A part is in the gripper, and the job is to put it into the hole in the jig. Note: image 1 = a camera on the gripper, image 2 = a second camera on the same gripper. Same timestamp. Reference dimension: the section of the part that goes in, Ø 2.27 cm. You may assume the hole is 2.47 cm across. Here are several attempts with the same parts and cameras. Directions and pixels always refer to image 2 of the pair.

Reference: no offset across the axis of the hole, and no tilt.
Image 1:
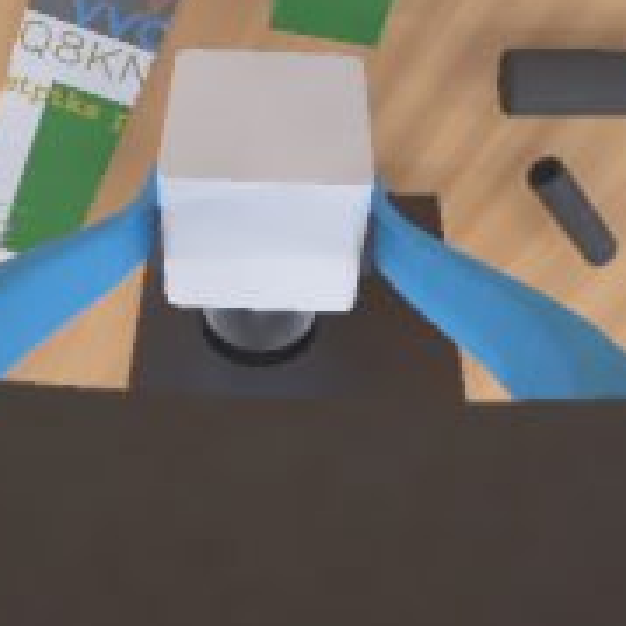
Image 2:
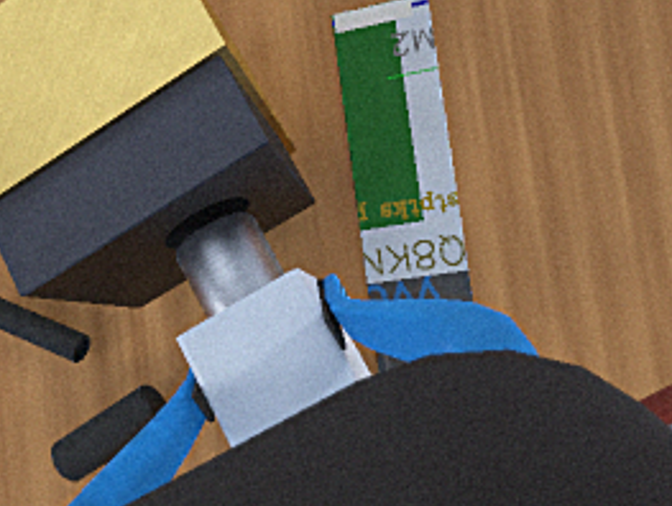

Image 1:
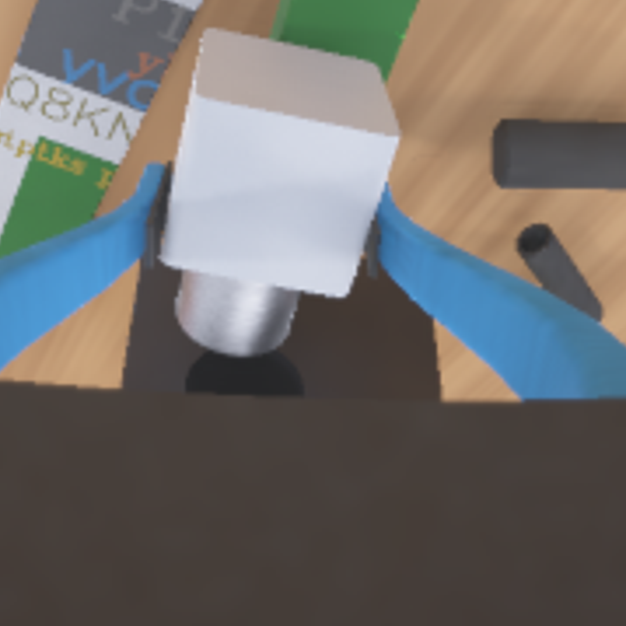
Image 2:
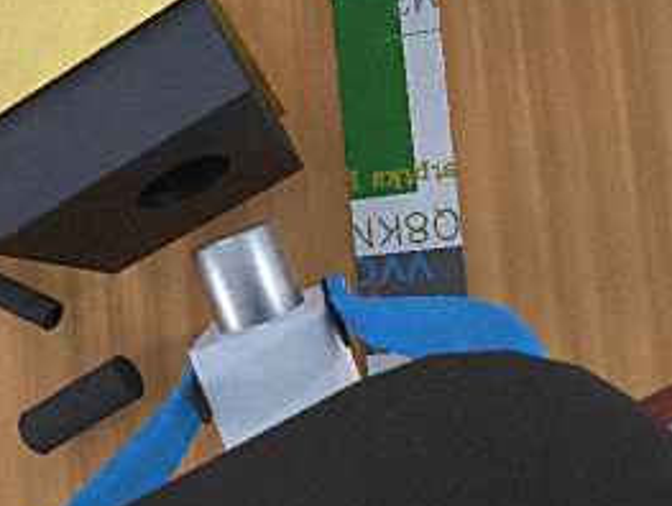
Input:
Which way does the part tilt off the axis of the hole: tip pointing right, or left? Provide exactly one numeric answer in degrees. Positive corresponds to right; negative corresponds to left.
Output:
+6
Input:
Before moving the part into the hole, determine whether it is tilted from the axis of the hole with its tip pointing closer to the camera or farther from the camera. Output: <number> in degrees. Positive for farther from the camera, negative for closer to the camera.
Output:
-16
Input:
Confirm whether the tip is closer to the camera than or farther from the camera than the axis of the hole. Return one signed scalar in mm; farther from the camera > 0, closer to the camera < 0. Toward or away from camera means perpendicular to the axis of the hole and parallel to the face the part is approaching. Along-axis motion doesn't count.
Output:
+5.1
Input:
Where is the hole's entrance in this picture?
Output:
[185, 183]
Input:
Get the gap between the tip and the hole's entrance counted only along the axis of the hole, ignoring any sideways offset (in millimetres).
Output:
15.3 mm
